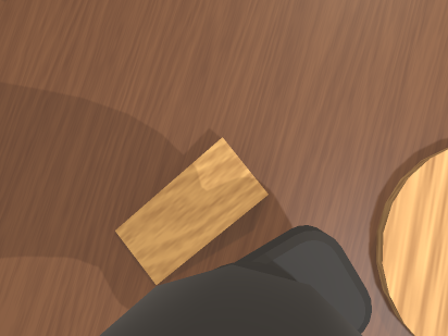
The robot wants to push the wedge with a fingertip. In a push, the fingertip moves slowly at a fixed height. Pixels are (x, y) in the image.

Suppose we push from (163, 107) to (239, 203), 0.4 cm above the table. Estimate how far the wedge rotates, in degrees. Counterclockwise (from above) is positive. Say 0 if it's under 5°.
-34
